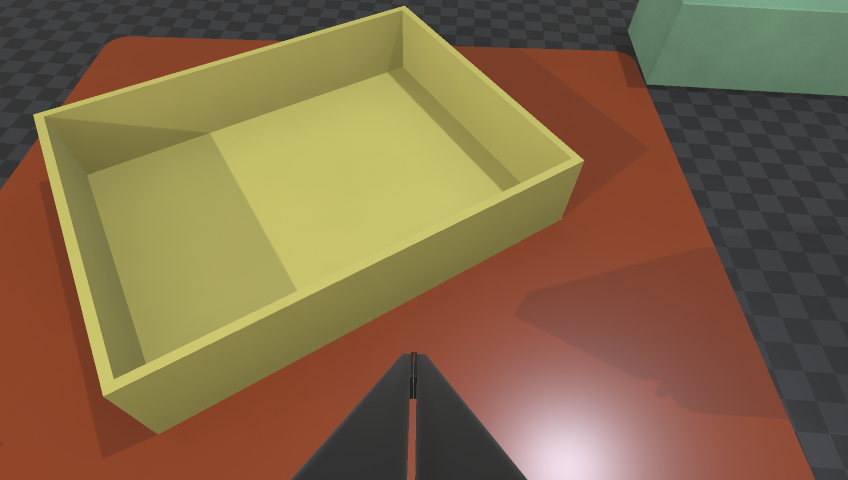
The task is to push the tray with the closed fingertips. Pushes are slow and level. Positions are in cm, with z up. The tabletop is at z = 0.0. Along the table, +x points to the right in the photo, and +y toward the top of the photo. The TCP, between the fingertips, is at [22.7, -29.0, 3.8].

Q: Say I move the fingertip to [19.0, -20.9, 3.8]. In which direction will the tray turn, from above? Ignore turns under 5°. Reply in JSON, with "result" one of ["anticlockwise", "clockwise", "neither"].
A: {"result": "neither"}

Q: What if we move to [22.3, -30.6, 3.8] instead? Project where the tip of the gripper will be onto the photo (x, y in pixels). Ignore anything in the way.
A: [402, 409]
